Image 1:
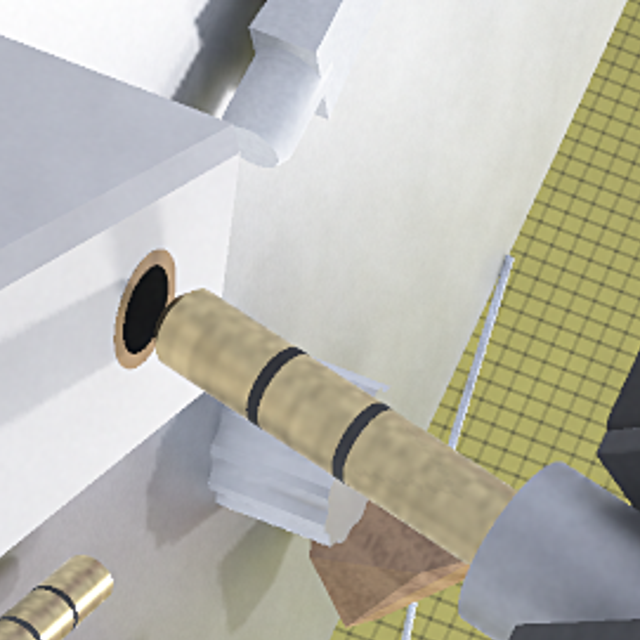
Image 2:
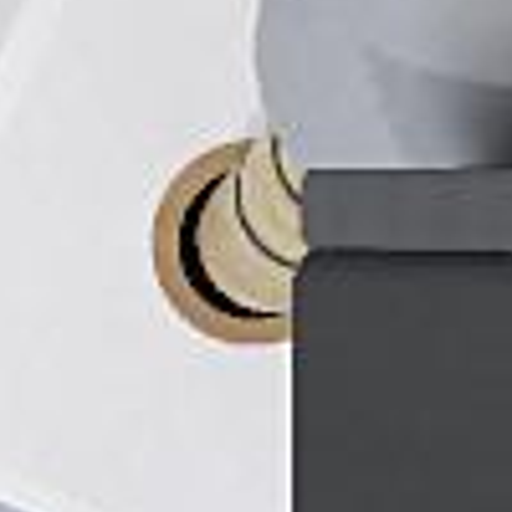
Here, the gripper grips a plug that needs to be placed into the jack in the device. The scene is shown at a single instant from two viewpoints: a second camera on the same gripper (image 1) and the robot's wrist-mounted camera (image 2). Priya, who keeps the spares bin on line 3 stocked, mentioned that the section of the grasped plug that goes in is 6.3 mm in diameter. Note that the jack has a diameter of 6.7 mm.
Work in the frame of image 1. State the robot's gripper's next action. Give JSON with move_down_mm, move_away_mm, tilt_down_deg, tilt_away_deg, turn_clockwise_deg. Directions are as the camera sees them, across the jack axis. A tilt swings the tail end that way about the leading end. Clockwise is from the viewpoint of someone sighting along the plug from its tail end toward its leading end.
{"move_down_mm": 0.0, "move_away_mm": 0.1, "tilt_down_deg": -12, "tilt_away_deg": 8, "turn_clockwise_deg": 0}
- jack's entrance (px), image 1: (145, 309)
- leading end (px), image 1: (176, 320)
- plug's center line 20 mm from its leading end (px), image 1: (399, 466)
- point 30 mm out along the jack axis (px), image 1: (532, 457)
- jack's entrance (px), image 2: (254, 243)
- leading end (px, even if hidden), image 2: (267, 244)
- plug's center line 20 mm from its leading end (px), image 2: (374, 129)
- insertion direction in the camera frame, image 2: [-0.34, 0.00, 0.94]
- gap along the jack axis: 0.002 m
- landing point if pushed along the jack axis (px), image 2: (255, 242)
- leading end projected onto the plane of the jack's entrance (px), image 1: (145, 309)

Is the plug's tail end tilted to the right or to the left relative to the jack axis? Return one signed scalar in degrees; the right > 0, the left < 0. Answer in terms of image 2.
0

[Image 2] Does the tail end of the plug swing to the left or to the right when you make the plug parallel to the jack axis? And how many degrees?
0 degrees
